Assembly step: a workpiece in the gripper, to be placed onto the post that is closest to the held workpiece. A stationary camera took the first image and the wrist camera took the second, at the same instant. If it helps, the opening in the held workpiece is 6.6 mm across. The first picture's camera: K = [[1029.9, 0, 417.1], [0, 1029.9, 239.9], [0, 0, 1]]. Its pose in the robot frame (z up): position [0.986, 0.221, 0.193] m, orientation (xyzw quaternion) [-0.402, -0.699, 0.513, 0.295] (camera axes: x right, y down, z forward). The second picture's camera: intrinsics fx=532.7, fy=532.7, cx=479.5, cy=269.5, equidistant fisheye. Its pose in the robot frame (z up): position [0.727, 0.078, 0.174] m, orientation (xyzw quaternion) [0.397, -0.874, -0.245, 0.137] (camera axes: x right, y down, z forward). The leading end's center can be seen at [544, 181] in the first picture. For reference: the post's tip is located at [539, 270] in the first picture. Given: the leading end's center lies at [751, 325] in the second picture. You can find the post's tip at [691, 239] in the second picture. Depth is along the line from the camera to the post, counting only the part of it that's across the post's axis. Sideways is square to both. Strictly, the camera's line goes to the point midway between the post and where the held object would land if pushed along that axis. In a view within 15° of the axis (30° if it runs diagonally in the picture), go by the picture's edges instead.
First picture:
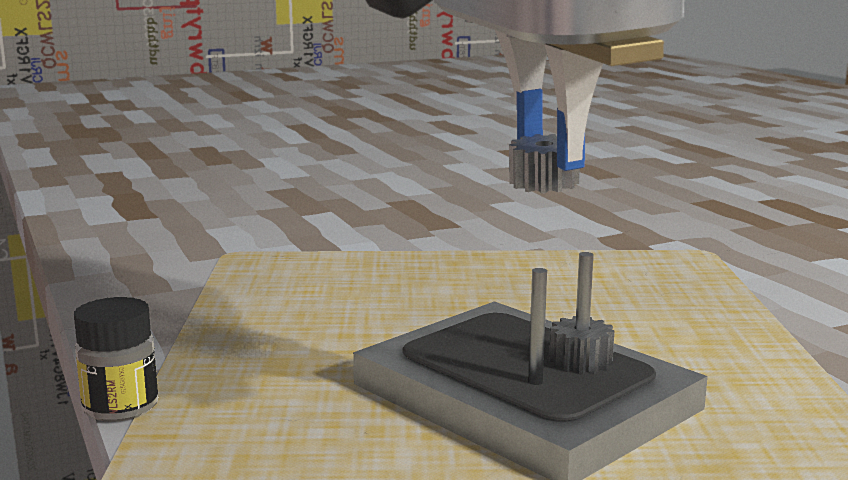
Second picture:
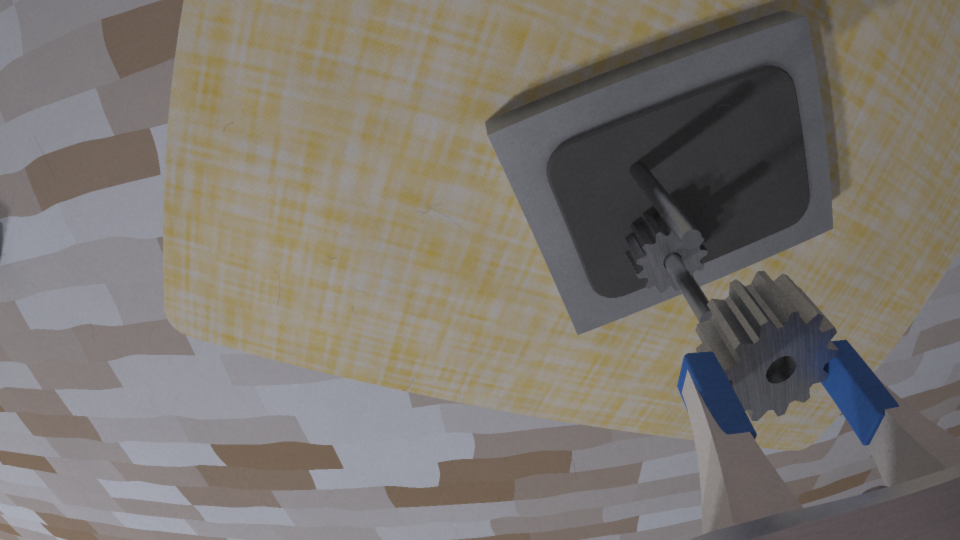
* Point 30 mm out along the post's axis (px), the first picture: [542, 194]
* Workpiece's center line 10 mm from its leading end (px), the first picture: [544, 156]
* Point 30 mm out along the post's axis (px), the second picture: [741, 309]
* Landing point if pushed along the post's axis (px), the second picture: [692, 242]
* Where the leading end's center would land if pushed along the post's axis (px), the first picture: [541, 269]

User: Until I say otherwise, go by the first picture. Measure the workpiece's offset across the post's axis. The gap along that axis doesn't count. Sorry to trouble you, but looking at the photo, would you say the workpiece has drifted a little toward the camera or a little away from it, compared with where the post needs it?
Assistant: away

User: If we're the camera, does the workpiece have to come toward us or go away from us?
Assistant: toward us

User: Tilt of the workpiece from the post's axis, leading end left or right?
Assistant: Right

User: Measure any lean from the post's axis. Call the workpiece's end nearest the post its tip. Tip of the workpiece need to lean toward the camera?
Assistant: Yes

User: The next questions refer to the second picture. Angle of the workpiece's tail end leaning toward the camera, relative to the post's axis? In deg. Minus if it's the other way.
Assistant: 5.1
